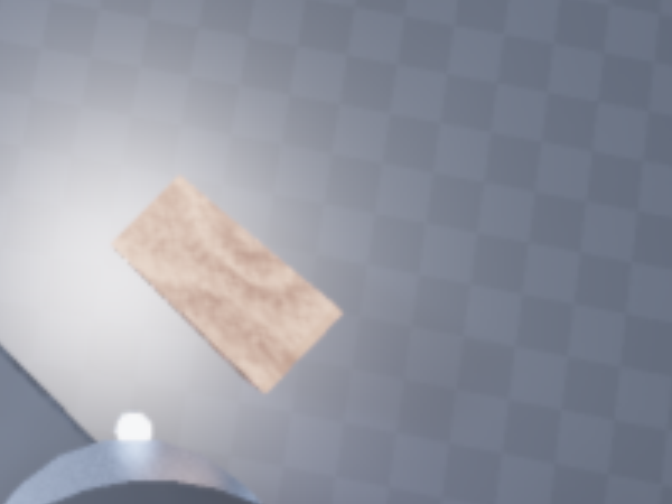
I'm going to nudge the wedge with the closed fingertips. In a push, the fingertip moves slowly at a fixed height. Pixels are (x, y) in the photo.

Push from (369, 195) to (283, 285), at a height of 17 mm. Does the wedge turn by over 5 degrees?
Yes
